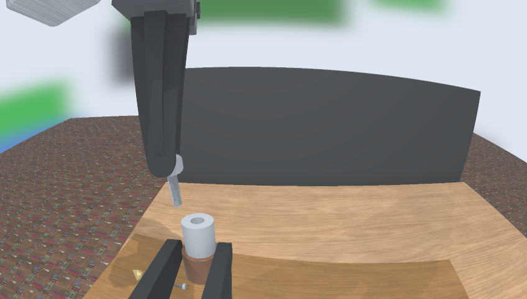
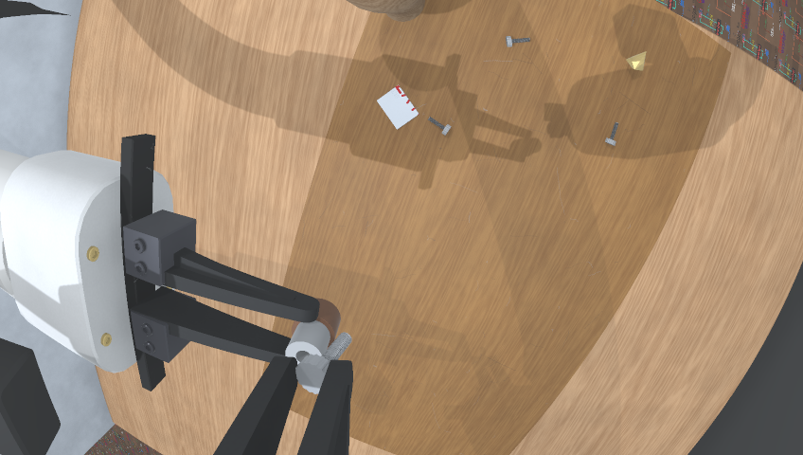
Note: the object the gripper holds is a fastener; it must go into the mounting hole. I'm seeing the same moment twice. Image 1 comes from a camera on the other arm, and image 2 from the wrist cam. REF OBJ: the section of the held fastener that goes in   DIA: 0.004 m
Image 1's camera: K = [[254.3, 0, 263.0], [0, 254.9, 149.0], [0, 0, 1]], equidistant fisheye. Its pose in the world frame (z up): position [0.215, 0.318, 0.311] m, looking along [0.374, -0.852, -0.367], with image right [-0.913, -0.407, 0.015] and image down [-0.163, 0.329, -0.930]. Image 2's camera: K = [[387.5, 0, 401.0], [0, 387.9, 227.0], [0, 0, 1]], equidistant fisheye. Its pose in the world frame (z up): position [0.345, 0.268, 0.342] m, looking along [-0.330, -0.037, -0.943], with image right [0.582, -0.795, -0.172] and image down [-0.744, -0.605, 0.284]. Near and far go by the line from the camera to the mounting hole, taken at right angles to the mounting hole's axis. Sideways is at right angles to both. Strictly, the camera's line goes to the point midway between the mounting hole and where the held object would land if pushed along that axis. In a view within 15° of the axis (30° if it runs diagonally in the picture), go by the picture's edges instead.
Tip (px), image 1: [177, 203]
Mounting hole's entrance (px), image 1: [197, 220]
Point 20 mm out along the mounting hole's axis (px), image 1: [192, 165]
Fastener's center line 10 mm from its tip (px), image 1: [173, 183]
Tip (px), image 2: [345, 338]
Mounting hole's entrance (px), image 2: [303, 357]
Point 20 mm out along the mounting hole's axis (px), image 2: [285, 402]
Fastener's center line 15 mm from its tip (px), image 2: [321, 367]
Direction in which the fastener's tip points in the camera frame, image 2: [0.29, -0.26, 0.92]
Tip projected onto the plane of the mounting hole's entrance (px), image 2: [346, 336]
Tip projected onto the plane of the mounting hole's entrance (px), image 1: [177, 205]

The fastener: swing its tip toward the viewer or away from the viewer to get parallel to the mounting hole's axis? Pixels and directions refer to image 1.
Toward

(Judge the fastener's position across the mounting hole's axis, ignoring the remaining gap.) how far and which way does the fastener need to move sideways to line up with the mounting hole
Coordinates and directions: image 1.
6.7 mm right

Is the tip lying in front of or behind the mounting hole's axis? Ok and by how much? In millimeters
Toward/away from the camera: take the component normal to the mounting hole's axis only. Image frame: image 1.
14.3 mm behind

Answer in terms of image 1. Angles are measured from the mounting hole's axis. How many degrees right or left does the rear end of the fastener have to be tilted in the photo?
4° right.

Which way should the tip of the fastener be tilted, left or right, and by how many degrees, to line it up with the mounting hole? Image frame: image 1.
Left, 4 degrees

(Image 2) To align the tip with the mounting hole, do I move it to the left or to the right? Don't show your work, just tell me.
Left

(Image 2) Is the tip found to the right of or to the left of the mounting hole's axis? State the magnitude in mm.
9.7 mm right

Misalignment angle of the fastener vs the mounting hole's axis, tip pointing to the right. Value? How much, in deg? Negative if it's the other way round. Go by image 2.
15
